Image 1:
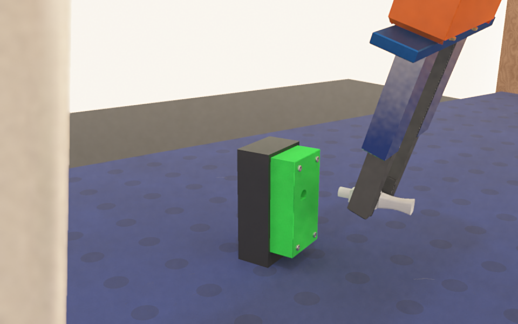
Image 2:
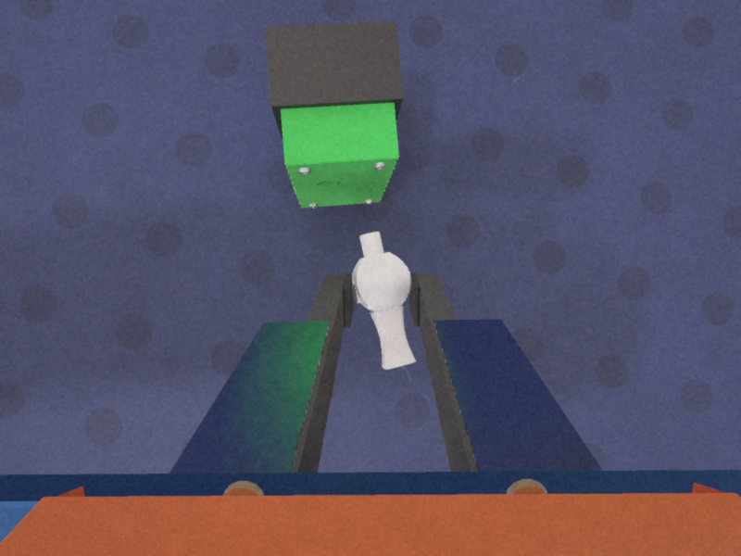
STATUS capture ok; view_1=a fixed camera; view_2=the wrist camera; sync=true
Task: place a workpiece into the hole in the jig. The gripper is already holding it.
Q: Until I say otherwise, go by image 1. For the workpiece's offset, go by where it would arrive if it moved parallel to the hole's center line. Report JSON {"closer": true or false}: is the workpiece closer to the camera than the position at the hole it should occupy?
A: {"closer": false}
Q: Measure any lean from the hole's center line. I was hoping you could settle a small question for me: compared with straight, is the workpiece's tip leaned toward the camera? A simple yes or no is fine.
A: Yes
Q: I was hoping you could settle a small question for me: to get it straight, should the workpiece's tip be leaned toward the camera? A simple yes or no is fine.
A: No
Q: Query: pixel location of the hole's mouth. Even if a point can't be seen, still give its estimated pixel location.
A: (303, 195)
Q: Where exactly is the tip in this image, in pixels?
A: (339, 192)
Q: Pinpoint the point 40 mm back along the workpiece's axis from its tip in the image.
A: (400, 204)
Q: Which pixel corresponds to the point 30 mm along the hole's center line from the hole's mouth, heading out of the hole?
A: (345, 205)
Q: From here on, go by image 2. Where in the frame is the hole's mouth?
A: (328, 183)
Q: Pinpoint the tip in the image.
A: (369, 233)
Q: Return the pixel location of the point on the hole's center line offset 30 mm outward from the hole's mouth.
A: (335, 267)
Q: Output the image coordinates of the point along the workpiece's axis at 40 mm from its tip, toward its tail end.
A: (394, 344)
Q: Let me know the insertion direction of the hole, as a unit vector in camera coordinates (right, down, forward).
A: [-0.09, -1.00, 0.05]
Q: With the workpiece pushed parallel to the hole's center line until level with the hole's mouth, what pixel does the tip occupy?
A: (364, 179)
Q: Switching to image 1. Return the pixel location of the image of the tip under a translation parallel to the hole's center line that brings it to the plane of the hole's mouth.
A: (312, 186)
